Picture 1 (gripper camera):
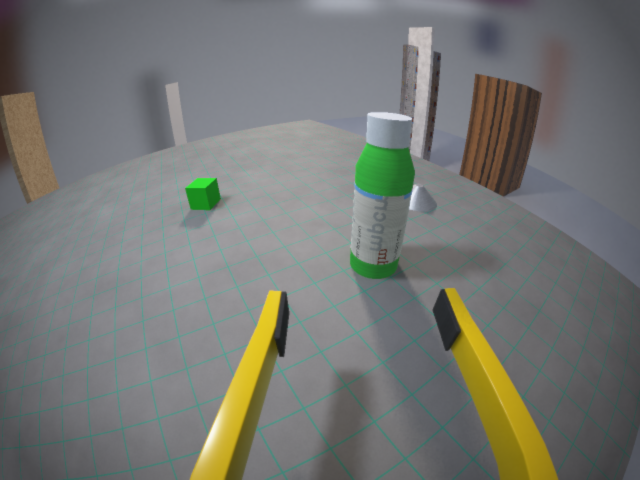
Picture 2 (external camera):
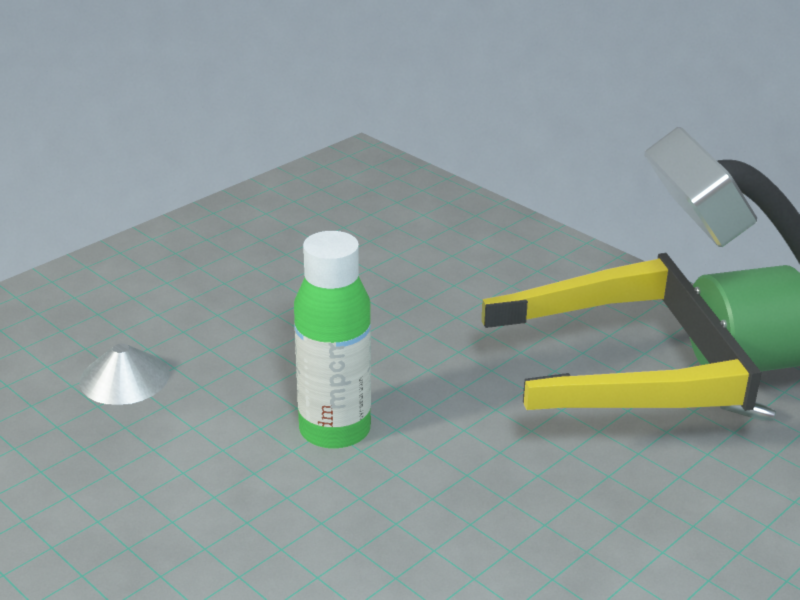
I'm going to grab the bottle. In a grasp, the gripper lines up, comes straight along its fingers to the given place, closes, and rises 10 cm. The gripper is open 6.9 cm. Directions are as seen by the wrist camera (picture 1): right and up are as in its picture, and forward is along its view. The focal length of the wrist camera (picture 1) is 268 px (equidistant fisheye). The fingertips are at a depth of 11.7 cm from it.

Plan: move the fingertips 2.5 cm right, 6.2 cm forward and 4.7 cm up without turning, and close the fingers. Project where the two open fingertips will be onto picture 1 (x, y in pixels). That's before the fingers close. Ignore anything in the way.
(336, 212) and (432, 213)

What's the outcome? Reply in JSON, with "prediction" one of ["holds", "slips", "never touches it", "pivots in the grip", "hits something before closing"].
{"prediction": "slips"}

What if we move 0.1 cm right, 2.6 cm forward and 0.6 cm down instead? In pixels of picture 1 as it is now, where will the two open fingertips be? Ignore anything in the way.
(295, 302) and (418, 300)

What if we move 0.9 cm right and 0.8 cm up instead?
(308, 285) and (454, 282)

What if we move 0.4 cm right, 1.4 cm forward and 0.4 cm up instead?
(299, 288) and (432, 286)

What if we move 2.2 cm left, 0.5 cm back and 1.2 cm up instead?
(236, 276) and (396, 277)
